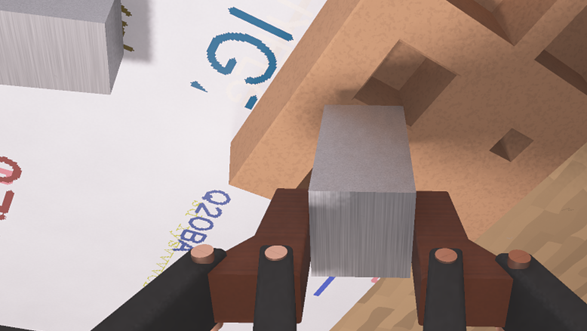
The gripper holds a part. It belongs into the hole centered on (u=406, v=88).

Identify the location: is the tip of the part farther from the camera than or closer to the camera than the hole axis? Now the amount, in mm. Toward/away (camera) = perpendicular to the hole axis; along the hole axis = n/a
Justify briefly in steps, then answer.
Tip at (363, 140), hole at (406, 88)
Gap along the axis ≈ 15.9 mm
Pushed straight in, it lands at (356, 111)
Its miss has a component of 7.9 px farther from the camera
Scale that way ≈ 2.35 px/mm
Offset = 7.9 / 2.35 = 3.4 mm
So: 3.4 mm farther
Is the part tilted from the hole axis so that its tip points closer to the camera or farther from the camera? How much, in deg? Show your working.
Tip at (363, 140)
50 mm back along its center line: (361, 228)
If it were straight, that would be at (391, 264)
The difference has a component of 35.6 px closer to the camera
At about 2.52 px/mm, that's 35.6 / 2.52 = 14.1 mm
Its back end leans asin(14.1 / 50) = 16° that way, so its tip points farther from the camera
So: 16° farther
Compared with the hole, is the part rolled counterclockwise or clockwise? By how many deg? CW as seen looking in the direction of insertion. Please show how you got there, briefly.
Across its tip, its midline runs from (325, 140) to (401, 141)
Matched to the hole, that would run from (331, 120) to (394, 160)
So it's rolled about 34° counterclockwise
So: 34° counterclockwise
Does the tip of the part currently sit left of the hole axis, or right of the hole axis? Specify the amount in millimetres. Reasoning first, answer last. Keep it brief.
Tip at (363, 140), hole at (406, 88)
Gap along the axis ≈ 15.9 mm
Pushed straight in, it lands at (356, 111)
Its miss has a component of 54.2 px left
Scale that way ≈ 2.93 px/mm
Offset = 54.2 / 2.93 = 18.5 mm
So: 18.5 mm left
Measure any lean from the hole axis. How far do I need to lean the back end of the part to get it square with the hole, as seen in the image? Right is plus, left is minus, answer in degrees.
5°
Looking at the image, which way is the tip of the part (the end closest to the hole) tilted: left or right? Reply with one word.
right
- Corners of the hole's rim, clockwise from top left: (400, 42), (457, 76), (411, 128), (354, 99)
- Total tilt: 17°
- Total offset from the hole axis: 18.8 mm
